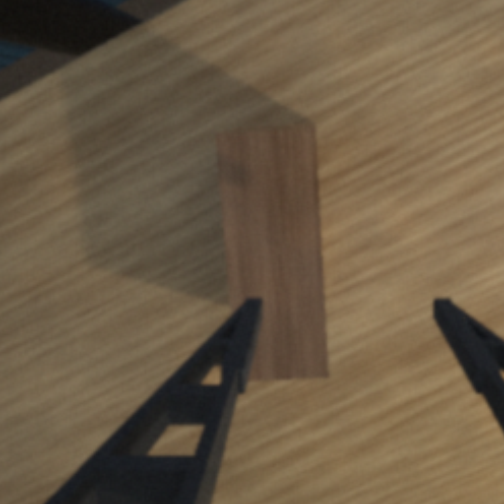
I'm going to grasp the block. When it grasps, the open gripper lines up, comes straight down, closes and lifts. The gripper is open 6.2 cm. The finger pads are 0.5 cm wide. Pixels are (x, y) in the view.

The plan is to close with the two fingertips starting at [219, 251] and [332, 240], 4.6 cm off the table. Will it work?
Yes
